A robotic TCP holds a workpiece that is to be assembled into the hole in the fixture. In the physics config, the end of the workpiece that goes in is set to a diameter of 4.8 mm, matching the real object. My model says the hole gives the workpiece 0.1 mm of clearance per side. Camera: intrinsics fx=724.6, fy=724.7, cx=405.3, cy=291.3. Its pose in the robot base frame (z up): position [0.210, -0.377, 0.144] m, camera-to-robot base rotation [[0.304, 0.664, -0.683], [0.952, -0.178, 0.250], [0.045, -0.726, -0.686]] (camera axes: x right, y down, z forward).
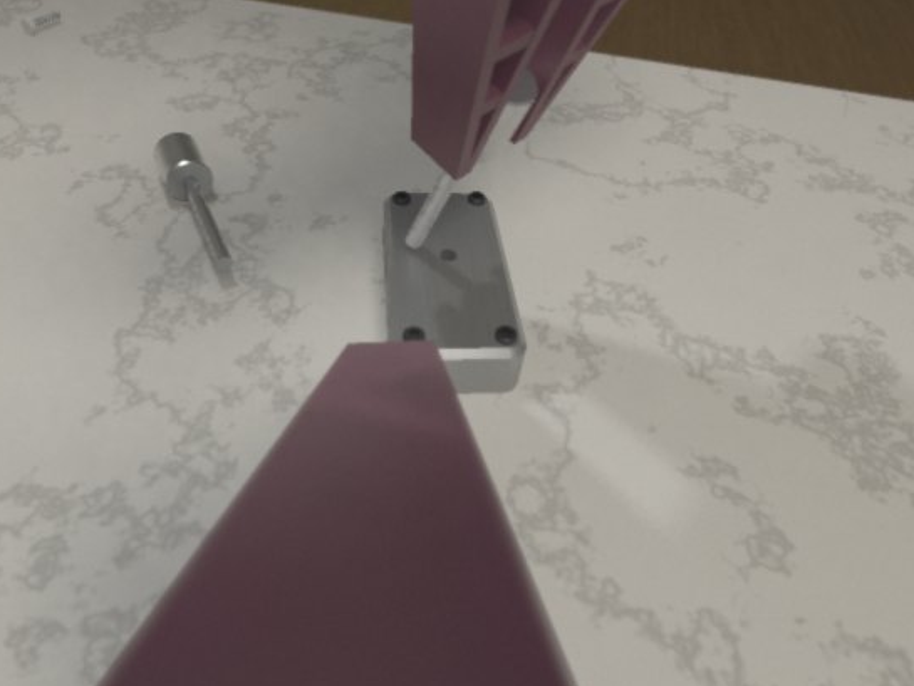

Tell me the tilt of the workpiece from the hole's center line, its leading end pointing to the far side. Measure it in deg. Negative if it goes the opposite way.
+14
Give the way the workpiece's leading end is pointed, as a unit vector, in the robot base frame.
[-0.32, -0.17, -0.93]
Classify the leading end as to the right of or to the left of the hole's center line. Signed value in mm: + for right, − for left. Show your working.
Leading end at [413, 240], hole at [448, 255]
Gap along the axis ≈ 2.1 mm
Pushed straight in, it lands at [413, 246]
Its miss has a component of 35.7 px left
Scale that way ≈ 3.57 px/mm
Offset = 35.7 / 3.57 = 10.0 mm
Answer: -10.0
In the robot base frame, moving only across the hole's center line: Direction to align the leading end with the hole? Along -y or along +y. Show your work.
Move right ≈ 10.0 mm, along [0.38, 0.92, 0.00]
Move to the far side ≈ -2.3 mm, along [-0.92, 0.38, 0.00]
y: 10.0 × 0.92 + -2.3 × 0.38 = 8.3 mm
Answer: +y
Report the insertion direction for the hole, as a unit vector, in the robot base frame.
[0.00, 0.00, -1.00]
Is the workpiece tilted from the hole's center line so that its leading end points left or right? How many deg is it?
Left, 16°
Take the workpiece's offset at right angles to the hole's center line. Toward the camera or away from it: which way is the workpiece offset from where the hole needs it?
Away
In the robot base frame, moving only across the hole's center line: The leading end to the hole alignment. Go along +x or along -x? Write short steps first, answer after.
Move right ≈ 10.0 mm, along [0.38, 0.92, 0.00]
Move to the far side ≈ -2.3 mm, along [-0.92, 0.38, 0.00]
x: 10.0 × 0.38 + -2.3 × -0.92 = 5.9 mm
Answer: +x
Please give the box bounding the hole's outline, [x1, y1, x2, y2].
[439, 249, 457, 261]
